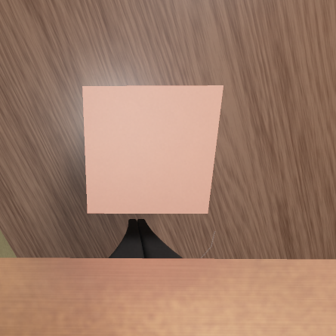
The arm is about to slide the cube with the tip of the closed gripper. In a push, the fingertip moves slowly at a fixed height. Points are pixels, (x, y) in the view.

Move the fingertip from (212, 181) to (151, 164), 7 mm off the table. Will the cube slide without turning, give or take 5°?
No
